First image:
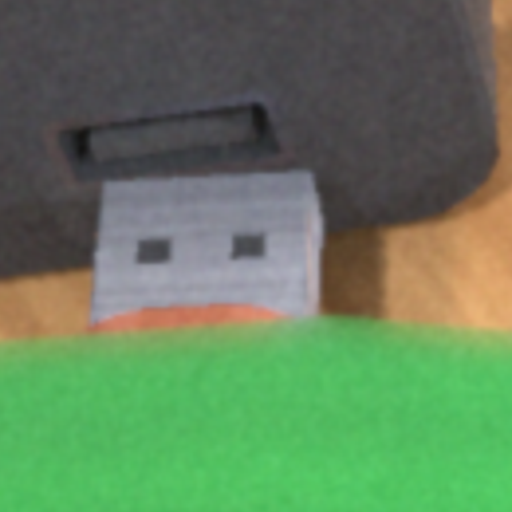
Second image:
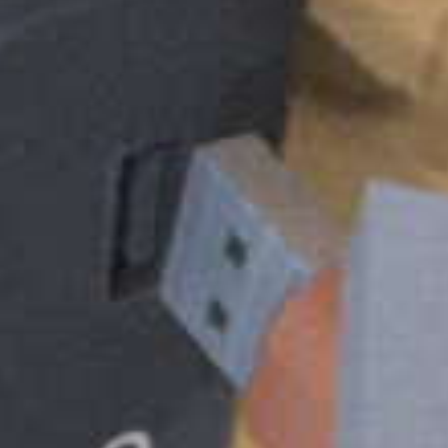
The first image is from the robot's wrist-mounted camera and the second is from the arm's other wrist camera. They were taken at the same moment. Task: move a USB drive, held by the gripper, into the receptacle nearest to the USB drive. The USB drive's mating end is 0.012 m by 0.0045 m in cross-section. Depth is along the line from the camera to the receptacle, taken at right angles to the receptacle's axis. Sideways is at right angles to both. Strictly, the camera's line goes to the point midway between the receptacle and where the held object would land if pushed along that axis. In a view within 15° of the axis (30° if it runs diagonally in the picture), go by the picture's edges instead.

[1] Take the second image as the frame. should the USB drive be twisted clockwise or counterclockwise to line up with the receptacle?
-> counterclockwise

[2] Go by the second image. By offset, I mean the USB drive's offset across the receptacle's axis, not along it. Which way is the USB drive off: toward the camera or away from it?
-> Toward the camera, 0.6 mm.

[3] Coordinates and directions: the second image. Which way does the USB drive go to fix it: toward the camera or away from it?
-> Away from the camera, 0.6 mm.

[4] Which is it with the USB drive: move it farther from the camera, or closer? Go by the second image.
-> Move it farther from the camera, 0.6 mm.

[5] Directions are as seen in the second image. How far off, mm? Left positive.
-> -2.8 mm

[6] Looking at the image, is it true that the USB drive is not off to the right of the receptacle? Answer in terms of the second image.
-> No

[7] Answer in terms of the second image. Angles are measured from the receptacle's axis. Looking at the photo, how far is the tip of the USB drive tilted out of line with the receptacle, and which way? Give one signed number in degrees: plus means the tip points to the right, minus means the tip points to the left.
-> 2.7°

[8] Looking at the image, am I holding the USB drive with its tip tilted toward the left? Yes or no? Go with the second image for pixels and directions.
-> No

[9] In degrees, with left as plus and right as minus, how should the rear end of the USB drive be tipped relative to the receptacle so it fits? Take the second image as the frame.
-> -2.7°
